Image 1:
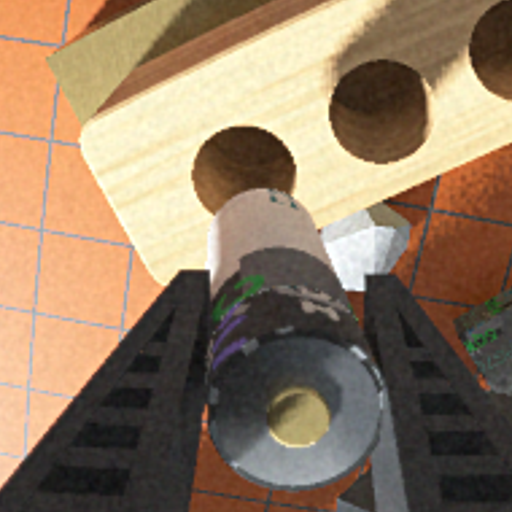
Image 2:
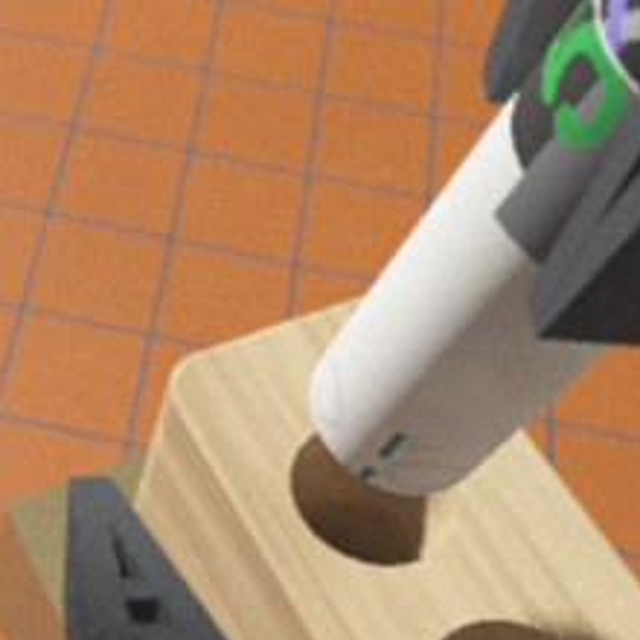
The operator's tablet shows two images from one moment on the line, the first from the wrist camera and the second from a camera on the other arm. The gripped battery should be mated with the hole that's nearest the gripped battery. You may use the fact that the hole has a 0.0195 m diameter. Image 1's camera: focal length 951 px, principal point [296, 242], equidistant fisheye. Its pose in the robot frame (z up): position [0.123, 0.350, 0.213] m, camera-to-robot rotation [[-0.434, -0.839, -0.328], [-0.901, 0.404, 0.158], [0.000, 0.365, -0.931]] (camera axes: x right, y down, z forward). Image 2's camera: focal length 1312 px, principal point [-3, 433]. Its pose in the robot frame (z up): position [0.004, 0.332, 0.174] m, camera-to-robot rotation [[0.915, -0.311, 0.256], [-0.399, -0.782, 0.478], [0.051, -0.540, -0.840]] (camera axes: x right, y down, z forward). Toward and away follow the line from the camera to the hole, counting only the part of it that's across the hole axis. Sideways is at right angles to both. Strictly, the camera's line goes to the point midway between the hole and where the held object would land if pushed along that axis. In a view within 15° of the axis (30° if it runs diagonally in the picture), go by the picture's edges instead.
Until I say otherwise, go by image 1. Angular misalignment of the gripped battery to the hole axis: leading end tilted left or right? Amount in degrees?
4.1 deg left
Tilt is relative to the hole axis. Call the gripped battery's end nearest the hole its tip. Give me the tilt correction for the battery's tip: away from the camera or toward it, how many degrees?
Toward the camera, 6.8°
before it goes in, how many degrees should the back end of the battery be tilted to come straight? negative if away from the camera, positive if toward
-6.8°
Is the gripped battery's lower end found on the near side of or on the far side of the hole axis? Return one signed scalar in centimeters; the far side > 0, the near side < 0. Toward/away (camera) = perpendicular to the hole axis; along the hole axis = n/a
0.40
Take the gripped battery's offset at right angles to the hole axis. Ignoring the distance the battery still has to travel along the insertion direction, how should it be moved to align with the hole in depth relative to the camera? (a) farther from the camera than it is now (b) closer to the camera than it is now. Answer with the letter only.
b
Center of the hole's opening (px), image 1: [244, 176]
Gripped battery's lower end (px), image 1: [262, 242]
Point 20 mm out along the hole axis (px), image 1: [237, 212]
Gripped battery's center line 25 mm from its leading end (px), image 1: [272, 290]
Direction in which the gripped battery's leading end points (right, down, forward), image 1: [-0.09, -0.26, 0.96]
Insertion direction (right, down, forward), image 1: [0.00, -0.36, 0.93]
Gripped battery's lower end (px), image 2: [396, 413]
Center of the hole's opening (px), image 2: [373, 491]
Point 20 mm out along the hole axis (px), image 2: [430, 393]
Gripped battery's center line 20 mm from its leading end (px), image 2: [494, 305]
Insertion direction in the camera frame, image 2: [-0.05, 0.54, 0.84]
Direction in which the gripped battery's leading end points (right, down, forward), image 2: [-0.15, 0.45, 0.88]
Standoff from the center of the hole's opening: 2.20 cm
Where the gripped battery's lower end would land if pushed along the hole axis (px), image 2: [337, 520]
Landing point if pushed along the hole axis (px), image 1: [266, 199]
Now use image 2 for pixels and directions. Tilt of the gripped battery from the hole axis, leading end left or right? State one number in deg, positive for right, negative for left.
-7.8
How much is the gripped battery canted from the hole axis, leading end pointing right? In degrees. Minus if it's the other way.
-7.8
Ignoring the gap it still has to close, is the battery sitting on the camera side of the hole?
Yes
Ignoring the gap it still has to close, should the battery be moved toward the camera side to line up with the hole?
No
